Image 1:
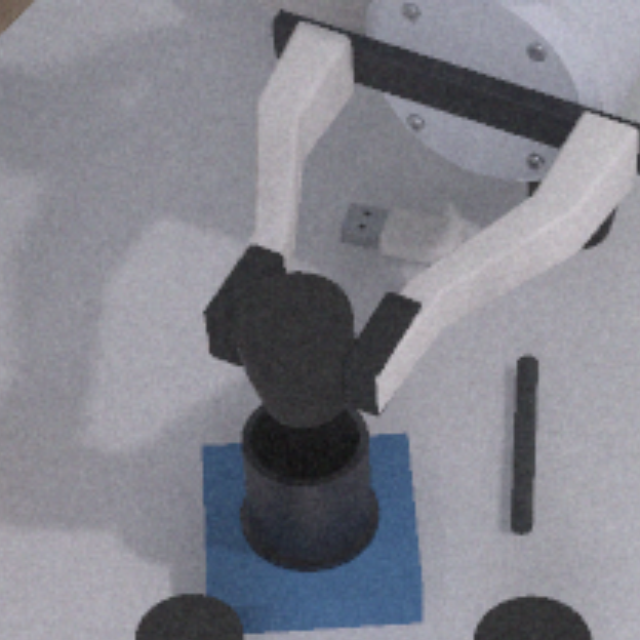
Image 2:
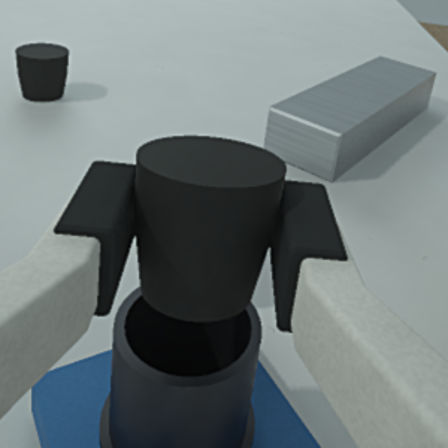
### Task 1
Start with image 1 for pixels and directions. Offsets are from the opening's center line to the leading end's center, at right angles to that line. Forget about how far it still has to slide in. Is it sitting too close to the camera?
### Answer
No

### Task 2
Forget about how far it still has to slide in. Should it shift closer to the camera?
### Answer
Yes

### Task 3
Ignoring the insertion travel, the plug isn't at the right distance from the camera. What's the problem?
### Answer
It's too far from the camera.

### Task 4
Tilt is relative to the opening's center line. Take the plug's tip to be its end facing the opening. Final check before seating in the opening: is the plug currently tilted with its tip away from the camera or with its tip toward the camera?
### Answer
It is tilted with its tip 8° away from the camera.

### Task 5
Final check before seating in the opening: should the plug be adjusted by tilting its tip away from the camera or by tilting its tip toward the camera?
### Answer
It should be adjusted by tilting its tip 8° toward the camera.

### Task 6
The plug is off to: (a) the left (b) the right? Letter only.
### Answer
b

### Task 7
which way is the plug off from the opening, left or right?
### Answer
right

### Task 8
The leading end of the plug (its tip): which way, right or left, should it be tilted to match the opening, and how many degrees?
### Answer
Left, 5°

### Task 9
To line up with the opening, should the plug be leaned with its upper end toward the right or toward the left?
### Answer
Its upper end should be leaned toward the right.

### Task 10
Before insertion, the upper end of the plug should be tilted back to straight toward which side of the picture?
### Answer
Right
